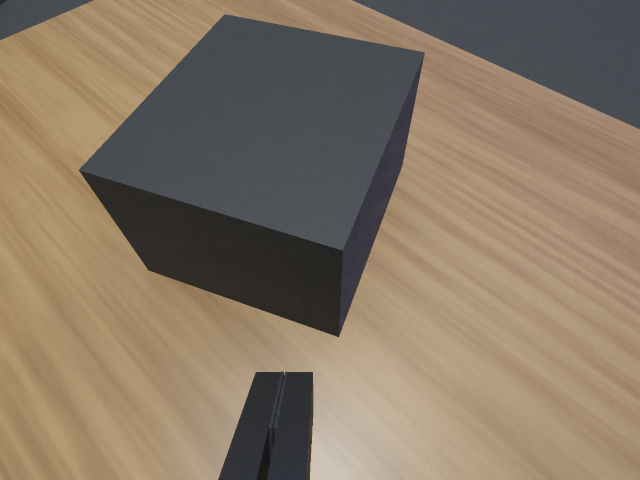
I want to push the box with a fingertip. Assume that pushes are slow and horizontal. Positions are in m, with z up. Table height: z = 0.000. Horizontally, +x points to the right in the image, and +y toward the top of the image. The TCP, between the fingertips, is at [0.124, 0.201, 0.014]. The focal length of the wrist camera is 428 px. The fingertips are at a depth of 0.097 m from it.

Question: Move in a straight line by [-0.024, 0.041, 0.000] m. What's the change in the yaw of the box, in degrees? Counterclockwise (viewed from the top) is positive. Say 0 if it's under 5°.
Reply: -17
